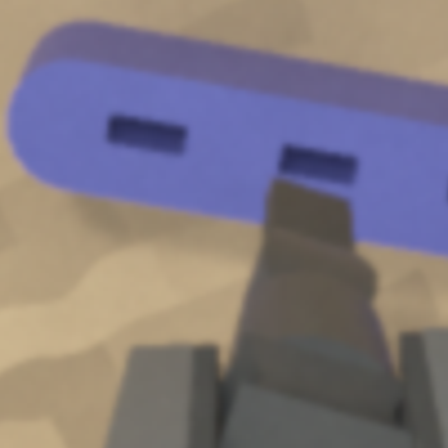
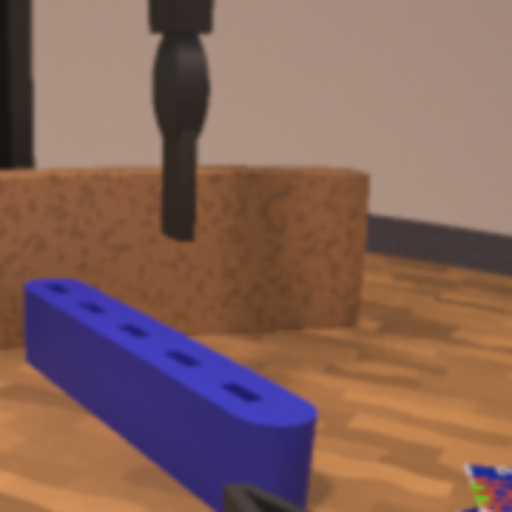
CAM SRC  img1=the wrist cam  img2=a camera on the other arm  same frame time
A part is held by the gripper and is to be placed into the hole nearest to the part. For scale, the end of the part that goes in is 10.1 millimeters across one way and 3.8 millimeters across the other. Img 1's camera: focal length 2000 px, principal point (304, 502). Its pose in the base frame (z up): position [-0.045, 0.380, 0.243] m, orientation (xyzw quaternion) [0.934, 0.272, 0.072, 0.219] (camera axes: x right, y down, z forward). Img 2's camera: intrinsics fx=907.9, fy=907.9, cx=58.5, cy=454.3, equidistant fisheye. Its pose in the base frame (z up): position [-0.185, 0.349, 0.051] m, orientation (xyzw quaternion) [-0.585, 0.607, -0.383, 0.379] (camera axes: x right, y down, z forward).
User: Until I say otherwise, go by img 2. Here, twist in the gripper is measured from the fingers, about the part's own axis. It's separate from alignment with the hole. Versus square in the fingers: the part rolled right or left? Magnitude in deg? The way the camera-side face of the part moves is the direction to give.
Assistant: 21° left

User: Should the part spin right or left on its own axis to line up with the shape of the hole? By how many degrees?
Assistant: 8° right

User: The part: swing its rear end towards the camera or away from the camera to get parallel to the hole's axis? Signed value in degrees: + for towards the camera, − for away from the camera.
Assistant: -1

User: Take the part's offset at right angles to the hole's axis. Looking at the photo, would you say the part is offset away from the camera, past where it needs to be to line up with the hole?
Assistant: No

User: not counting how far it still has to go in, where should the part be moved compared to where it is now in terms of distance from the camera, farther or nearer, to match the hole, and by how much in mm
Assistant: farther, 4 mm

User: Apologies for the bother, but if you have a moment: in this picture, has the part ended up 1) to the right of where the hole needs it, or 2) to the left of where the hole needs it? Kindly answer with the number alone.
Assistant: 2

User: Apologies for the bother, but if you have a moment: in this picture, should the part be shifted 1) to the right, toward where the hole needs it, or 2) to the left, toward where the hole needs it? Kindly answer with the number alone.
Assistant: 1

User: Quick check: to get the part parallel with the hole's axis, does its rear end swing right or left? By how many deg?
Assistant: 0°
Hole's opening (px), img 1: (318, 165)
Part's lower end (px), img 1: (308, 201)
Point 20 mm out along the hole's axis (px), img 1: (322, 213)
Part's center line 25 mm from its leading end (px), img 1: (309, 272)
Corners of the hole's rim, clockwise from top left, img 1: (282, 143), (360, 156), (354, 187), (276, 173)
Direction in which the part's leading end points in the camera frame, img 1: [-0.01, -0.44, 0.90]
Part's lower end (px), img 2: (177, 237)
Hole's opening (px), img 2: (182, 358)
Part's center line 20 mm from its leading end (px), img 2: (179, 141)
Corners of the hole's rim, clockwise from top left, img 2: (162, 352), (178, 350), (203, 364), (186, 367)
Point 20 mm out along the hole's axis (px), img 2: (185, 269)
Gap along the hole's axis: 28 mm
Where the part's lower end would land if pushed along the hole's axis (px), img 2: (173, 364)
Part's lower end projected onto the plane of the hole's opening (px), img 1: (304, 134)

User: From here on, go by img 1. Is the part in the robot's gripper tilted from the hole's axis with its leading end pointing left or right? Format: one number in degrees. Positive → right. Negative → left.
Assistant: +1

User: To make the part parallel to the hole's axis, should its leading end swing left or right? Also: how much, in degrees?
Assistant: 1° left

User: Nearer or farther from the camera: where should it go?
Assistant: farther
